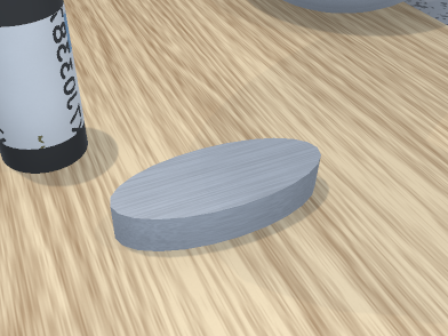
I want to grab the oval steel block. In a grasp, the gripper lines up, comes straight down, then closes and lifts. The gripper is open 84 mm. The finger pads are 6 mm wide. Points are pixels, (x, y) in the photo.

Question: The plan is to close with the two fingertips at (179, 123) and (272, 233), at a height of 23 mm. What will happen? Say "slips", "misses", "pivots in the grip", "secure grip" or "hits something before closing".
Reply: misses
